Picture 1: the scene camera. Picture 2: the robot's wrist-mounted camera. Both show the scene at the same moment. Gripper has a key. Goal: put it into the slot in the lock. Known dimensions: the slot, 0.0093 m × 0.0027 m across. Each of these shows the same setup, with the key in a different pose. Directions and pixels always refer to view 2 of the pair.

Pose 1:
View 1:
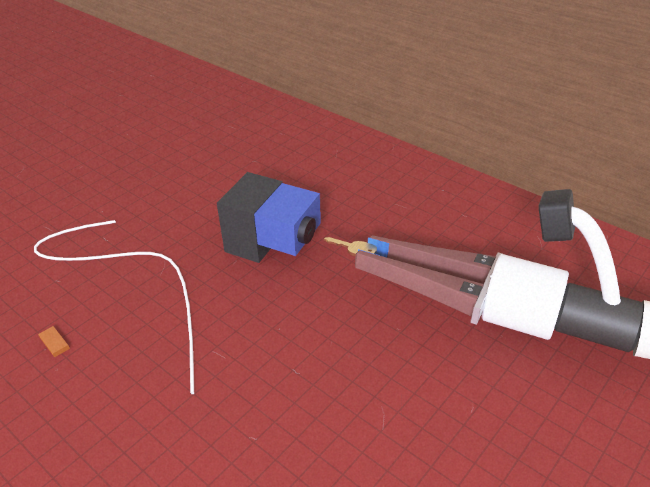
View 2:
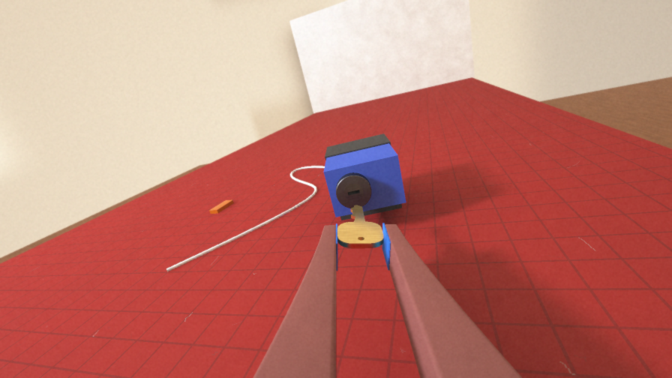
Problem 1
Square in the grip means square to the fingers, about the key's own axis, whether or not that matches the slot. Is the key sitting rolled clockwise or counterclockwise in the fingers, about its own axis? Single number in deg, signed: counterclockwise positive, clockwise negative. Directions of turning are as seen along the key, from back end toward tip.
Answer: 0
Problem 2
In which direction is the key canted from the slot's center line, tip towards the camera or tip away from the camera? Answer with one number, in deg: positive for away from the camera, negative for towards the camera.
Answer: 0
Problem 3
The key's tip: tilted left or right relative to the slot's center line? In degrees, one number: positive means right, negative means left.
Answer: -1
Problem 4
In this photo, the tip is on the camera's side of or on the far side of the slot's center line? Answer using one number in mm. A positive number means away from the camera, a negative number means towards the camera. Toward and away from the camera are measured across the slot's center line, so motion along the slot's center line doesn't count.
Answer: 4.8
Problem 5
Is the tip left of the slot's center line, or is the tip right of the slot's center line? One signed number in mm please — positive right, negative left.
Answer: 0.4
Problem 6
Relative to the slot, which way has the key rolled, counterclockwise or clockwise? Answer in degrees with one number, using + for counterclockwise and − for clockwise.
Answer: -13

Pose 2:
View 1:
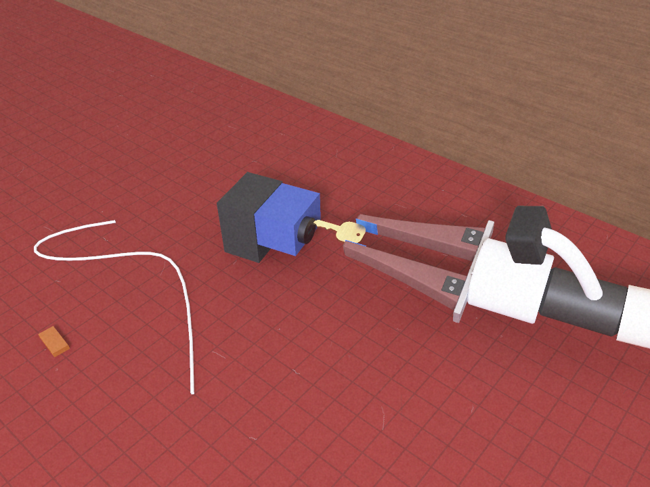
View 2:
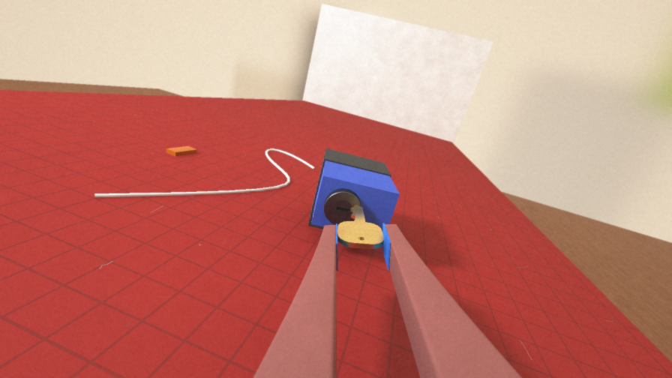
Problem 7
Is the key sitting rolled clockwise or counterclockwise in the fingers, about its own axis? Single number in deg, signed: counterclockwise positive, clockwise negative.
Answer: -6
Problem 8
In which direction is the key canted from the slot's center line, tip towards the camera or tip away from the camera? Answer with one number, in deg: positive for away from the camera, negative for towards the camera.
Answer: 0
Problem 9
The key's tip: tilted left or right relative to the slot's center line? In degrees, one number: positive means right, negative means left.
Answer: 0
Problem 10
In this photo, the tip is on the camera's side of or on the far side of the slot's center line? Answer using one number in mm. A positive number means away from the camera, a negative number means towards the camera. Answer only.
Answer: -1.6
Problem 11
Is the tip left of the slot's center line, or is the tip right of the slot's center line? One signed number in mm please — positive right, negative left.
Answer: 9.9
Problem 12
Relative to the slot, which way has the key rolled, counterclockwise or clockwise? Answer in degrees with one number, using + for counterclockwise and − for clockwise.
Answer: 10

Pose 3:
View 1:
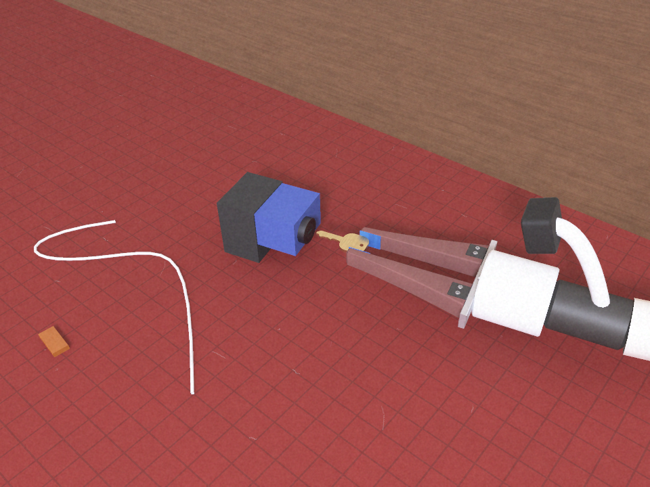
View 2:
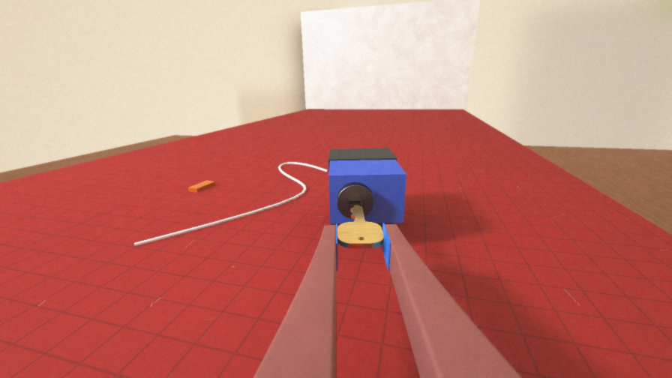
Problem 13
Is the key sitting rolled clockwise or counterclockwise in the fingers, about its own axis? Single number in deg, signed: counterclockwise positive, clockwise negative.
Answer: 0
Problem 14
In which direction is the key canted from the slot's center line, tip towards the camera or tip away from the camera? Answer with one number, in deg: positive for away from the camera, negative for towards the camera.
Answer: 0
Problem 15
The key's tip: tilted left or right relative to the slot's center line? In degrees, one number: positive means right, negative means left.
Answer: 0
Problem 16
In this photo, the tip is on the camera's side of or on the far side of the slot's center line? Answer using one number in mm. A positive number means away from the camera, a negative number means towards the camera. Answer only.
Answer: 0.0
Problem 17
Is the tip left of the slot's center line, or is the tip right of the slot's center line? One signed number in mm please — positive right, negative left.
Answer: 0.0
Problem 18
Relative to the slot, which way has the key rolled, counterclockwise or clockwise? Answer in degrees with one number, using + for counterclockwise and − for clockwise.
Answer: 0
